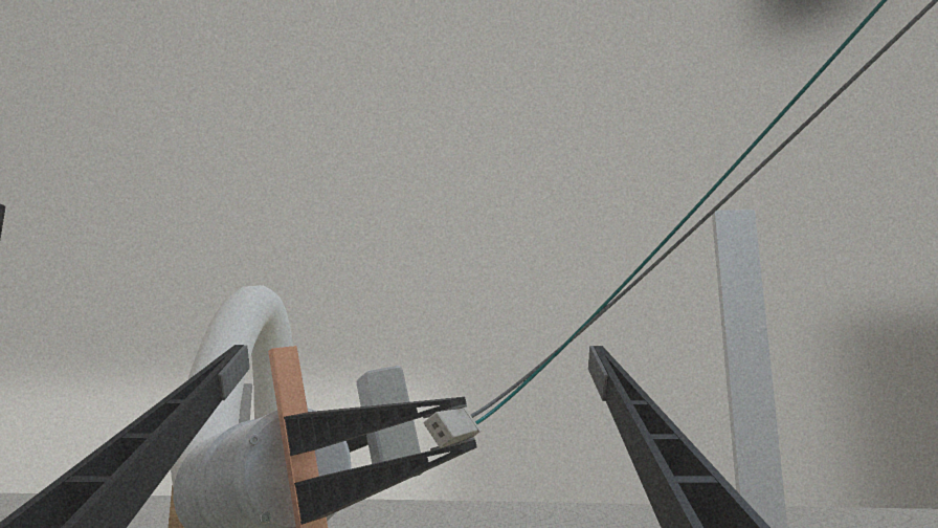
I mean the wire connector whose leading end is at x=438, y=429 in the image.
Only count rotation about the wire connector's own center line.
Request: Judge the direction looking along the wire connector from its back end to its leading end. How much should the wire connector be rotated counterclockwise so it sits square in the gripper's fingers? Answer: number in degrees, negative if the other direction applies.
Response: 22
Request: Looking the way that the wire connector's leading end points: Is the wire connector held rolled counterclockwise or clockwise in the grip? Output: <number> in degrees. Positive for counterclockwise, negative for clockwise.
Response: -22
